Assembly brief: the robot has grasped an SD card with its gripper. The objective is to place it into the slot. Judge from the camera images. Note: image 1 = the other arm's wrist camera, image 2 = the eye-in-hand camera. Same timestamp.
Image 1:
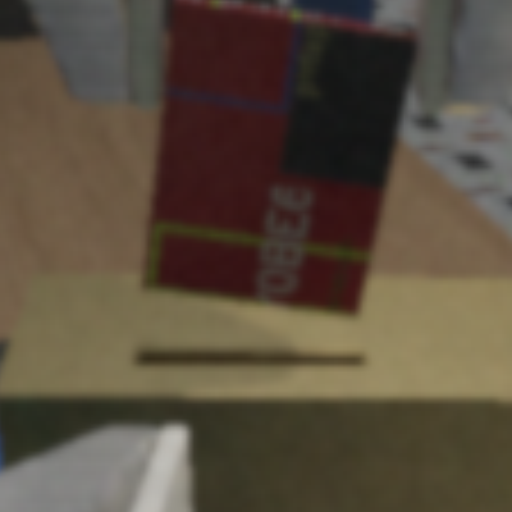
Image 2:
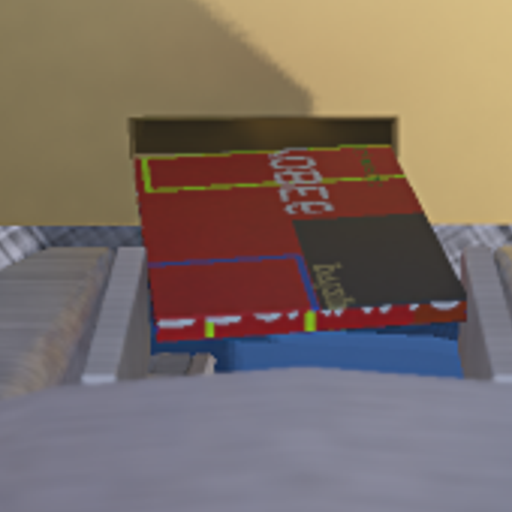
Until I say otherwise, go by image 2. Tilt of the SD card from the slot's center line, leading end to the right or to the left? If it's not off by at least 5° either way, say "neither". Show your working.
Leading end at (262, 160)
30 mm back along its center line: (310, 308)
If it were straight, that would be at (253, 288)
The difference has a component of 57.9 px to the right
At about 13.03 px/mm, that's 57.9 / 13.03 = 4.4 mm
Its tail end leans asin(4.4 / 30) = 8° that way, so its leading end points to the left
Answer: left
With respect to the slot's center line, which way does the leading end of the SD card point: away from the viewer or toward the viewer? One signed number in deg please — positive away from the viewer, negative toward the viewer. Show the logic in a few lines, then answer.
If it were straight, the SD card would be seen about 19° from end-on
It's seen about 23° from end-on
Its tail end leans 23 - 19 = 4° away from the viewer, so its leading end points toward the viewer
Answer: -4
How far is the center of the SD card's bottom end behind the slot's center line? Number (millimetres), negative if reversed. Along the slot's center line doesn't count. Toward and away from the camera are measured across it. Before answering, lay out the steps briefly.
Image 2: leading end at (262, 160), slot at (263, 137)
Image 1: leading end at (251, 300), slot at (250, 356)
Let g be the gap along the axis, d the offset away from image 2's camera, and s the offset to the right in image 2
s ≈ 0.0 mm
In image 2 it looks 2.1 mm out along the axis: 0.31 g + 0.95 d = 2.1
In image 1 it looks 6.1 mm out along the axis: 0.88 g - 0.48 d - 0.04 s = 6.1
Solving: g = 6.9 mm, d = 0.0 mm
Answer: 0.0
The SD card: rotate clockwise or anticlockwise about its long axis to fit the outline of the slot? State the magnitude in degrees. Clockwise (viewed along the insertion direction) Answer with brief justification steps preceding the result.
Across its leading end, its midline runs from (133, 167) to (388, 153)
Matched to the slot, that would run from (133, 167) to (388, 153)
So it's rolled about 0°
Answer: 0°
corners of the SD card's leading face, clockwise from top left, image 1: (142, 280), (357, 310), (358, 320), (141, 290)
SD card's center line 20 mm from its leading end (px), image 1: (279, 131)
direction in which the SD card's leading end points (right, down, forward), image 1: [-0.18, 0.80, 0.57]
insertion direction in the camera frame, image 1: [-0.03, 0.84, 0.54]
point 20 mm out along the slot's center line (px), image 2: (258, 210)
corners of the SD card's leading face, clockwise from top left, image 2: (133, 157), (389, 143), (388, 163), (134, 178)
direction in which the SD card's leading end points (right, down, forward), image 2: [-0.13, -0.44, 0.89]
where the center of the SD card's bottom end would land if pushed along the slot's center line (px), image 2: (263, 137)
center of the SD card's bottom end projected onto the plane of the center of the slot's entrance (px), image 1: (251, 356)
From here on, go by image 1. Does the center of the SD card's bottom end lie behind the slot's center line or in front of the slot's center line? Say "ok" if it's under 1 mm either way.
ok
